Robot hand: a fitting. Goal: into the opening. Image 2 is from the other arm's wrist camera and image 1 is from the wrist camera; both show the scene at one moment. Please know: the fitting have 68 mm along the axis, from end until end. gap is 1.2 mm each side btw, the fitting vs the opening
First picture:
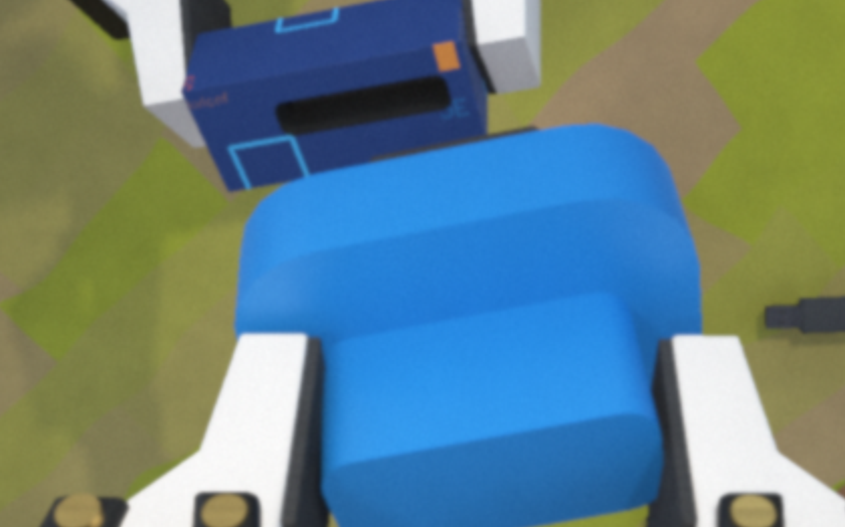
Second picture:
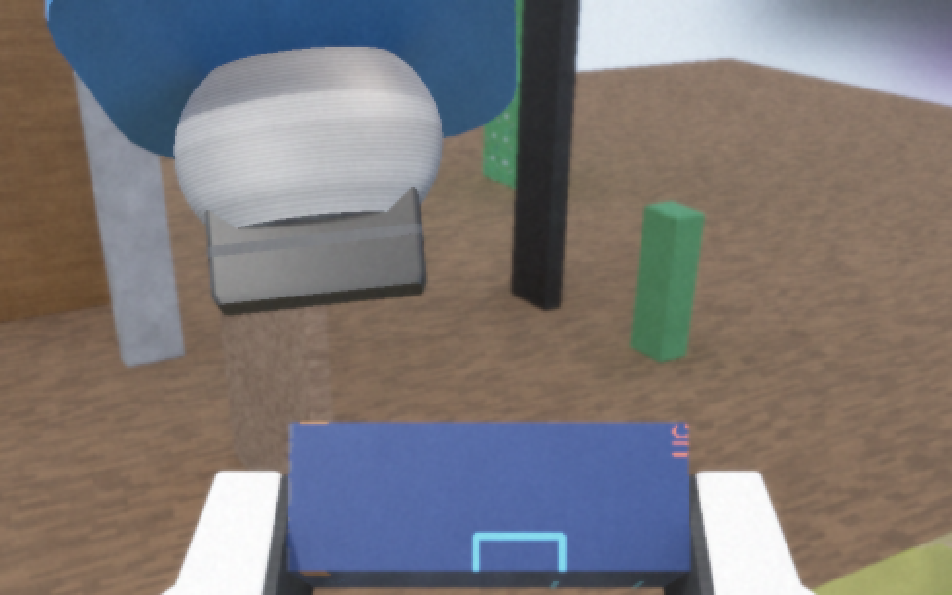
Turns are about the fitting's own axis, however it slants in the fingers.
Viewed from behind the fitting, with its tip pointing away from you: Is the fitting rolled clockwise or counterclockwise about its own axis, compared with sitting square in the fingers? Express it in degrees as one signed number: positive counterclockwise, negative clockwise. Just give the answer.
9.7
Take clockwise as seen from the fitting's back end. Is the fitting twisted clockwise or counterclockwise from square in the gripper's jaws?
Counterclockwise
